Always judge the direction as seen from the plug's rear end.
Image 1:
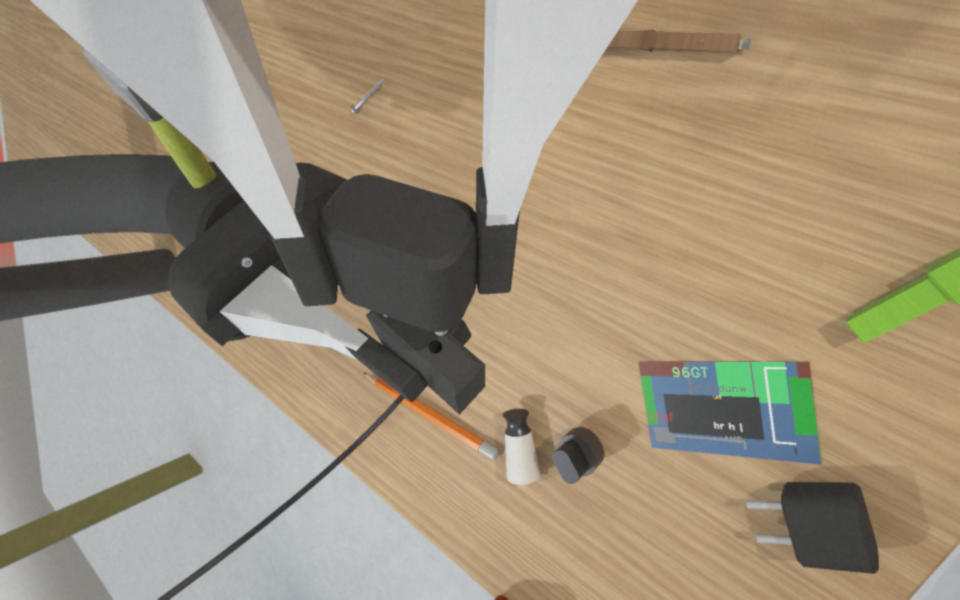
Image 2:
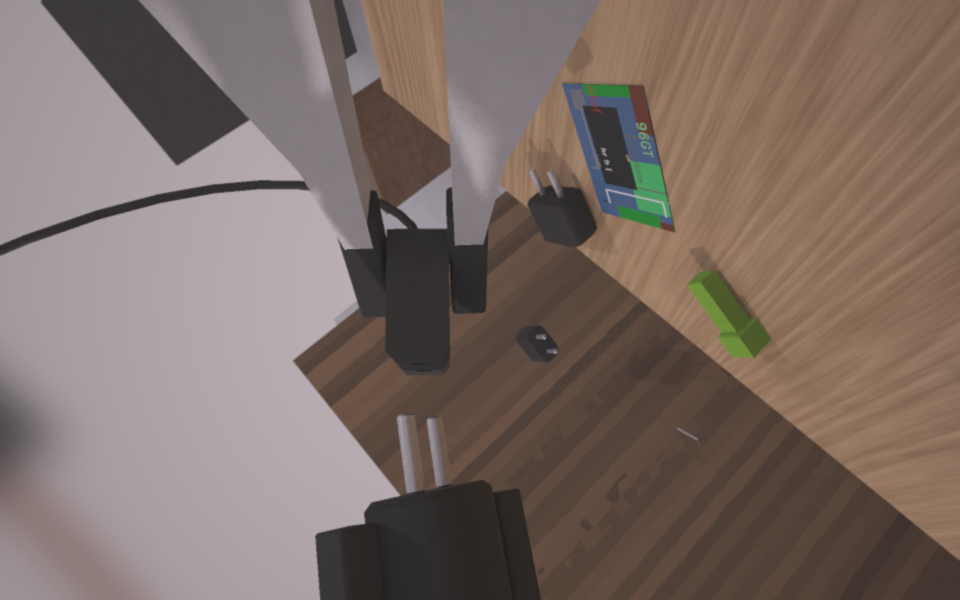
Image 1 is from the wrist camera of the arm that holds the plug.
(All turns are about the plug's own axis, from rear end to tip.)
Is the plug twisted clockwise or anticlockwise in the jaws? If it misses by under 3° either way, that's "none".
clockwise
